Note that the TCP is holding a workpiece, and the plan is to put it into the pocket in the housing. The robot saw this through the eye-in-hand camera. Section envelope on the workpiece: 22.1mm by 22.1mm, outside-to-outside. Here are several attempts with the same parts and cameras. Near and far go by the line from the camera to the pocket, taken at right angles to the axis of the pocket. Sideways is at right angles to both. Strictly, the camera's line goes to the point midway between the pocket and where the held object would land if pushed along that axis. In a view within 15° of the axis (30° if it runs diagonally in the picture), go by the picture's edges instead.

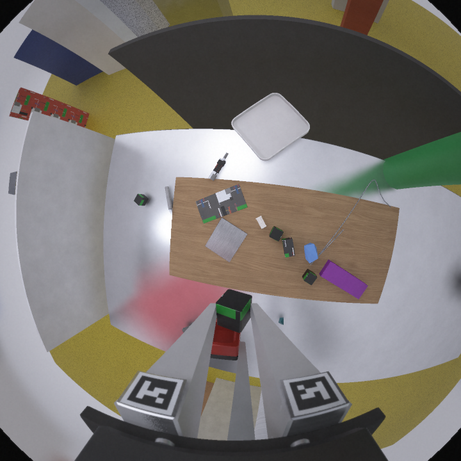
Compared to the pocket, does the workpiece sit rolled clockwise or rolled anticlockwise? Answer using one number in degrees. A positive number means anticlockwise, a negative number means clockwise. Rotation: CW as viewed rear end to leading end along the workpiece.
-21
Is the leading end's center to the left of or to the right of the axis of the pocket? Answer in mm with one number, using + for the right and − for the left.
12.1
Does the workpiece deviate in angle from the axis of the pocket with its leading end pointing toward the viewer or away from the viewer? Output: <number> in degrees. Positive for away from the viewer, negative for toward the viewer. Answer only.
0
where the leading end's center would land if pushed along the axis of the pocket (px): x=234, y=330
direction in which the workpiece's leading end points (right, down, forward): [0.01, 0.95, 0.32]

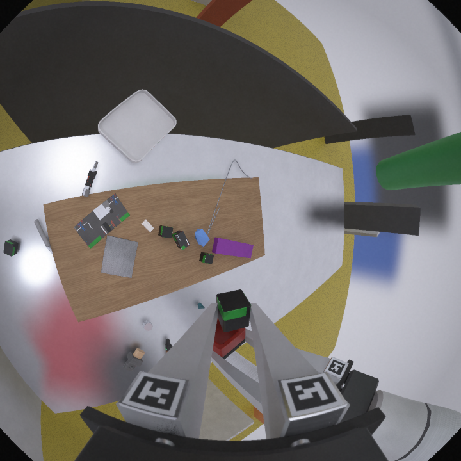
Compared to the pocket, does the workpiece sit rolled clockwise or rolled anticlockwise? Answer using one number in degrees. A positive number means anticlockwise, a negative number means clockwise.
-27
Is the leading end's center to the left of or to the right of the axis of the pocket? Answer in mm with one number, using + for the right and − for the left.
11.1
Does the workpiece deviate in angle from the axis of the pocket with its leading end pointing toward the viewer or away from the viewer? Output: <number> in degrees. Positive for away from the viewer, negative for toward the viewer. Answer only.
-2
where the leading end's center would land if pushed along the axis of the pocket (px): x=233, y=334
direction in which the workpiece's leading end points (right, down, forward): [-0.01, 0.94, 0.35]

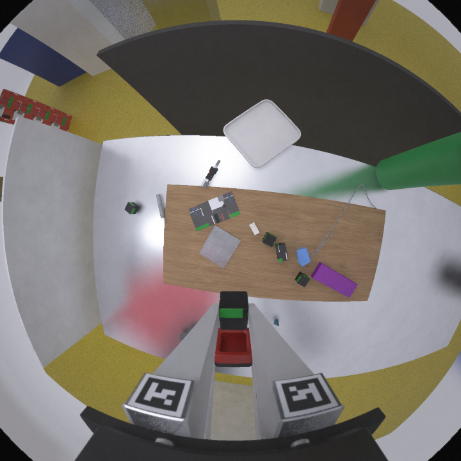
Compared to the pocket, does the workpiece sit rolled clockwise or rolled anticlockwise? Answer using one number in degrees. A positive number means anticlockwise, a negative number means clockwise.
0
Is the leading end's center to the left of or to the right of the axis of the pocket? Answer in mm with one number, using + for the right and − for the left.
0.0
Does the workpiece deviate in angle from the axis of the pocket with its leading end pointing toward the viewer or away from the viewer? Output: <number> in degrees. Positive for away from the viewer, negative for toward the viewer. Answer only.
0
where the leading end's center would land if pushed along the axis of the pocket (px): x=233, y=340
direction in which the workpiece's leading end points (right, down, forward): [0.01, 0.95, 0.32]

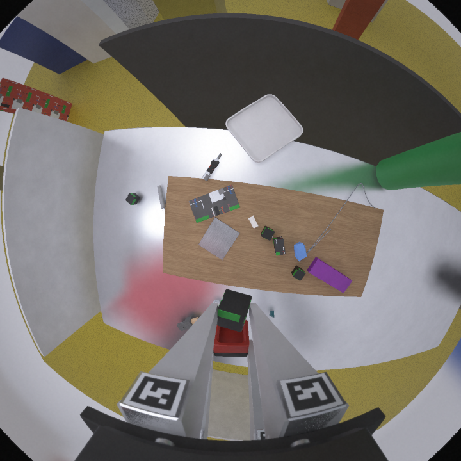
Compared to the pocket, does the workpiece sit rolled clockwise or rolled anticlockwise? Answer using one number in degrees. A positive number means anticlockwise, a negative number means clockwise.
-15
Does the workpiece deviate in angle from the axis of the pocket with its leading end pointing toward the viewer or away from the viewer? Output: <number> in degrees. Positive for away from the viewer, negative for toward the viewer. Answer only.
9
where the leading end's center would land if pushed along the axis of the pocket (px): x=231, y=339
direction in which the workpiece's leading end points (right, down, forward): [-0.10, 0.85, 0.51]

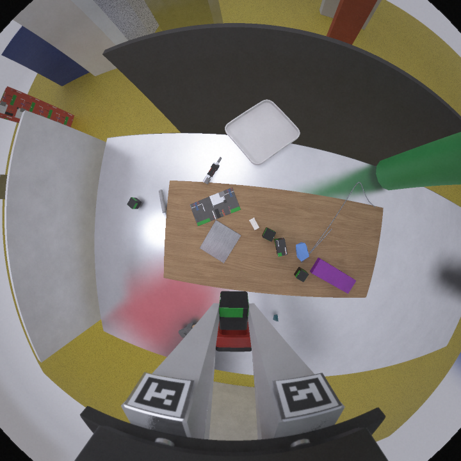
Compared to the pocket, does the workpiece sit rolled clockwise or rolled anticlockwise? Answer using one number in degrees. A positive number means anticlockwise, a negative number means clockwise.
0
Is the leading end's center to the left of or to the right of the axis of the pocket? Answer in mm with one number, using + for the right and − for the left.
-1.0
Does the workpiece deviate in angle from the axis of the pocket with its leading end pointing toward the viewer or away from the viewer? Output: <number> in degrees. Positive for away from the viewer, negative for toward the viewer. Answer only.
-1
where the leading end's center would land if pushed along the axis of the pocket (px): x=233, y=333
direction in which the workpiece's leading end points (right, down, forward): [-0.02, 0.96, 0.29]

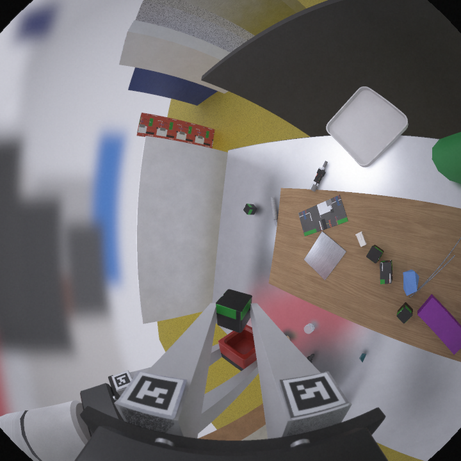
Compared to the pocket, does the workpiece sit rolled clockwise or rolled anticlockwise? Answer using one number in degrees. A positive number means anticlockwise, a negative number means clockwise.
21
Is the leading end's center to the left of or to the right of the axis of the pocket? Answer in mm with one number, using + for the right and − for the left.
-6.1
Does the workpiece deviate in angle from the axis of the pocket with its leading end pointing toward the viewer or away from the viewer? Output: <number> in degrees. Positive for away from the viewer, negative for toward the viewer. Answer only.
7
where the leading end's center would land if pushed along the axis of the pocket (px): x=236, y=337
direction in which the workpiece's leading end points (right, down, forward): [0.01, 0.95, 0.32]

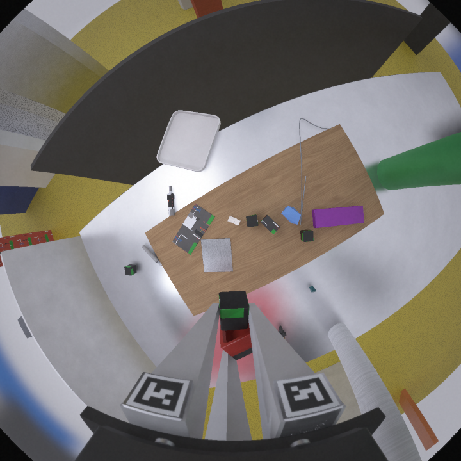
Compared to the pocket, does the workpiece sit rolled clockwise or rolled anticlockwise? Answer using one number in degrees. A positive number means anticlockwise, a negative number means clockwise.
-1
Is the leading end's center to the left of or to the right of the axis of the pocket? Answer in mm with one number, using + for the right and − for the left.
1.8
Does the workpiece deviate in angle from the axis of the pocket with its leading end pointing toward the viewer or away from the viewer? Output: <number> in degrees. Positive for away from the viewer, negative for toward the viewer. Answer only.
20
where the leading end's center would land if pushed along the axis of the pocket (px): x=237, y=325
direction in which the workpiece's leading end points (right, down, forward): [0.01, 0.95, 0.32]

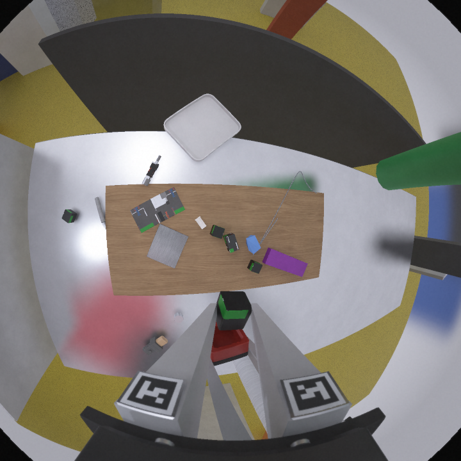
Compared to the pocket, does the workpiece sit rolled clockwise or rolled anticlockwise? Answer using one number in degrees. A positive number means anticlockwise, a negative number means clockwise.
-6
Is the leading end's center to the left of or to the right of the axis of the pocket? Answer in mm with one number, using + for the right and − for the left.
4.4
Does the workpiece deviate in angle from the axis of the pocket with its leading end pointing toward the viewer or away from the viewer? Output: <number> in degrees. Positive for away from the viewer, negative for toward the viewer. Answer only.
3
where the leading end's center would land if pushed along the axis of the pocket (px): x=228, y=330
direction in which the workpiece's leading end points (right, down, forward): [-0.26, 0.90, 0.35]
